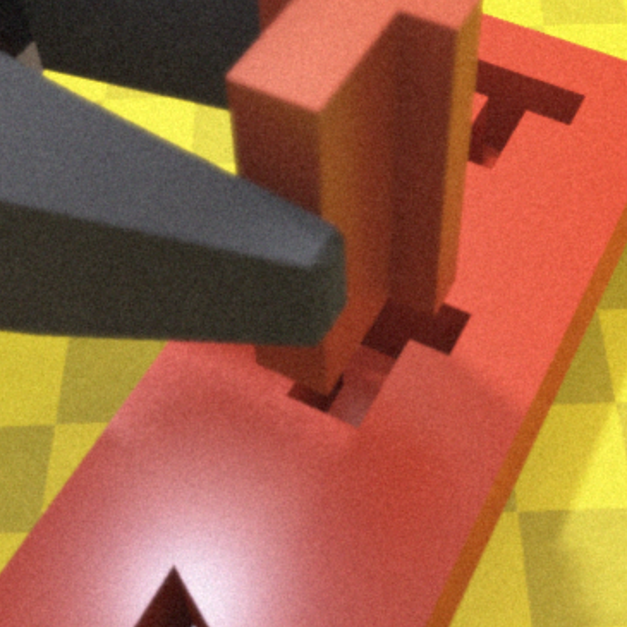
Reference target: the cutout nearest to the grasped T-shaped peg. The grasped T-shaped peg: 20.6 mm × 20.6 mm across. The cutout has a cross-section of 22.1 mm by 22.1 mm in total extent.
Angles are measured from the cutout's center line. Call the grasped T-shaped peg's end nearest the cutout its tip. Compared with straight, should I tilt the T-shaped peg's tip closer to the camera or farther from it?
Farther from the camera.

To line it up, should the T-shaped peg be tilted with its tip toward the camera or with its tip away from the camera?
Tilt it 2° with its tip away from the camera.

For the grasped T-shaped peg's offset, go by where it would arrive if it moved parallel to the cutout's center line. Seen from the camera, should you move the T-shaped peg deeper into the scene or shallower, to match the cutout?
Deeper

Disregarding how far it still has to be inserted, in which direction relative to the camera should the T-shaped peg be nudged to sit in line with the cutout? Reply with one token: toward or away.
away

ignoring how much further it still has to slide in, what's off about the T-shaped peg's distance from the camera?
it's too close

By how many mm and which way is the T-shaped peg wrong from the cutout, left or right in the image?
3.0 mm left
